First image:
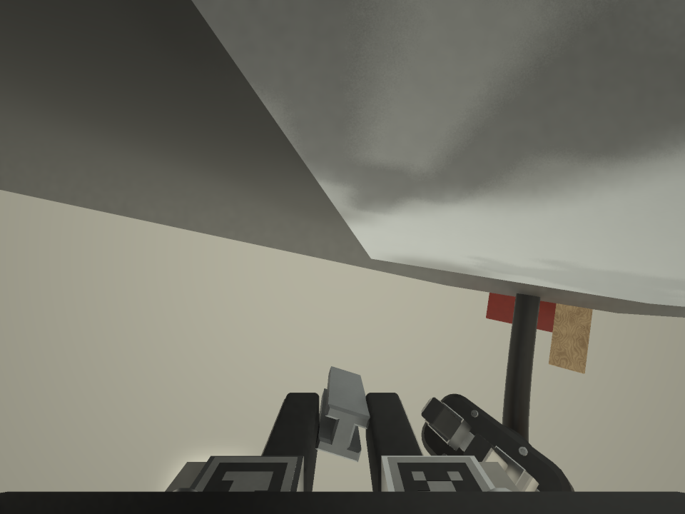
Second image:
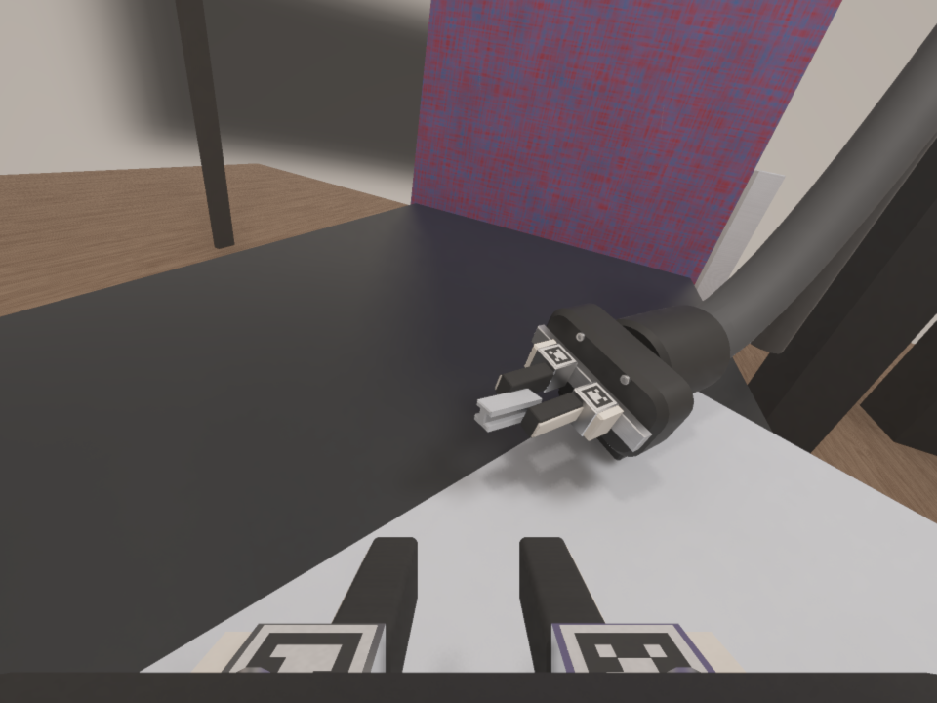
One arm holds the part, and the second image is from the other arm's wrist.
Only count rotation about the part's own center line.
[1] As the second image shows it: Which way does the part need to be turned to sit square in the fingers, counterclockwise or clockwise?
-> clockwise

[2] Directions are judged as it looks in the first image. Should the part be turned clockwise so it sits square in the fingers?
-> no

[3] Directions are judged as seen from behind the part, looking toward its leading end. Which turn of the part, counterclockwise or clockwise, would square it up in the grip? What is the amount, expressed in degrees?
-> counterclockwise, 17 deg

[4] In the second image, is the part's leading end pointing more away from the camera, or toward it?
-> toward
